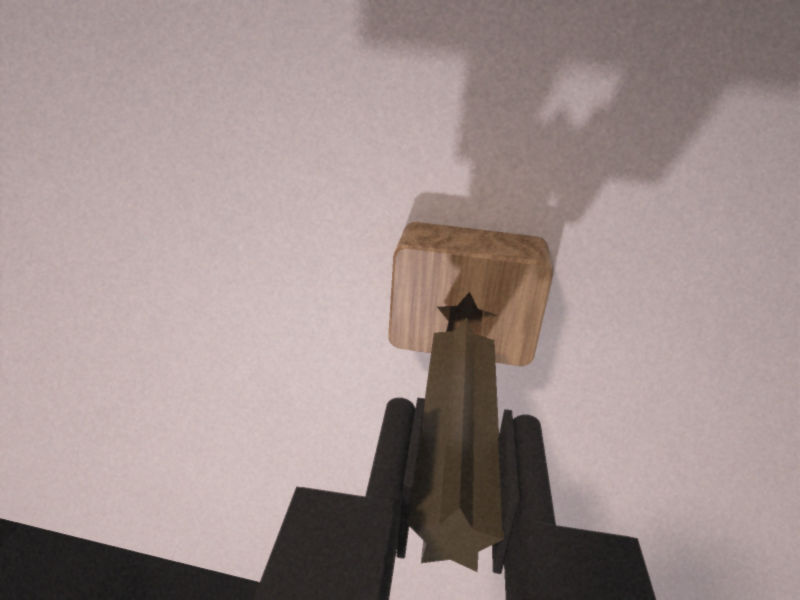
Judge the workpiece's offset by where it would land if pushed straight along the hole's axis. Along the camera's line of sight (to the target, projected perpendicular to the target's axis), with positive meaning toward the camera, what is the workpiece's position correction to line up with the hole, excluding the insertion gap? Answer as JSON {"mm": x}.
{"mm": 3}
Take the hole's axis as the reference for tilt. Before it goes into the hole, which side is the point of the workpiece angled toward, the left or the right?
It's angled toward the left.
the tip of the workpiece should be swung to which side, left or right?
right
